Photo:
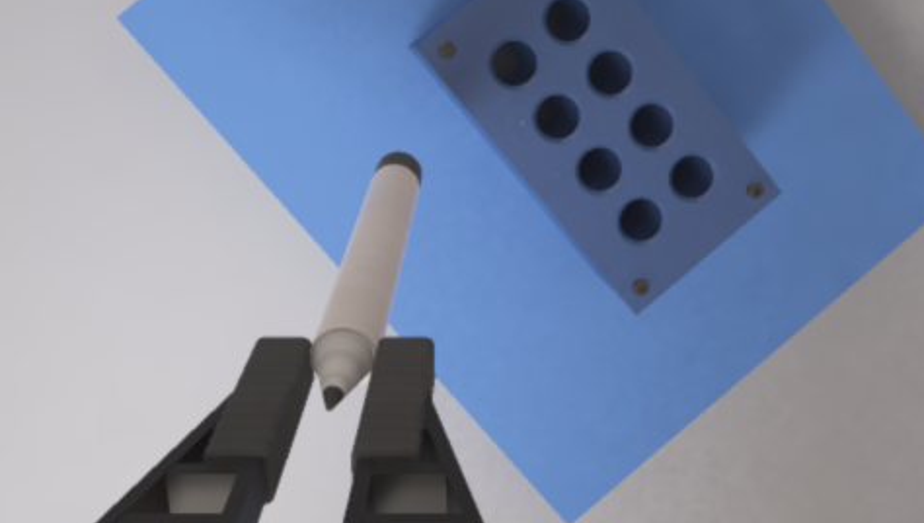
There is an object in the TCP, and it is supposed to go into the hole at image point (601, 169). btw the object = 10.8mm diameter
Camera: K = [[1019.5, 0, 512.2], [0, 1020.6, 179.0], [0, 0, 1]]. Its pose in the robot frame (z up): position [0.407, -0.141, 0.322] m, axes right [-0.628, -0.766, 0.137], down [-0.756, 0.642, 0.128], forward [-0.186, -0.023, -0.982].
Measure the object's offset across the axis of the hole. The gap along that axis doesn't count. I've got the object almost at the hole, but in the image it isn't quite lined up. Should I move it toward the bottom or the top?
bottom
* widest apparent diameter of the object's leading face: 38 px
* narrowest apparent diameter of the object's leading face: 35 px

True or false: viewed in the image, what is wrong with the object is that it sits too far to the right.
False
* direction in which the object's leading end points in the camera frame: [0.00, -0.36, 0.93]
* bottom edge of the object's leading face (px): (400, 189)
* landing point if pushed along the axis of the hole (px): (397, 163)
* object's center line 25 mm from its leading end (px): (387, 213)

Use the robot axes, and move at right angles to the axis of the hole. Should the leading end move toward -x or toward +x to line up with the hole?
-x

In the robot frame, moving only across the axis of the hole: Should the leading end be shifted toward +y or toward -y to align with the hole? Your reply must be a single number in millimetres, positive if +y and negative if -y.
-38.7

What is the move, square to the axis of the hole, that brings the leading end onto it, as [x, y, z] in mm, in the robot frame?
[-34.8, -38.7, 0.0]

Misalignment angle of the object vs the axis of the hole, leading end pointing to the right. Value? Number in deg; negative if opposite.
+8

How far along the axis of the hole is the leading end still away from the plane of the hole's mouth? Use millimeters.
Unclear when looking along the axis: about 1 to 29 mm. A side view would settle it.

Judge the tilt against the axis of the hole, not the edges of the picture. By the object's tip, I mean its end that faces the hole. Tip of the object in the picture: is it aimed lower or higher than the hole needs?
higher
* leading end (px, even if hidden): (399, 171)

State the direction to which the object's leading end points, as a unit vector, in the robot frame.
[0.09, -0.25, -0.96]
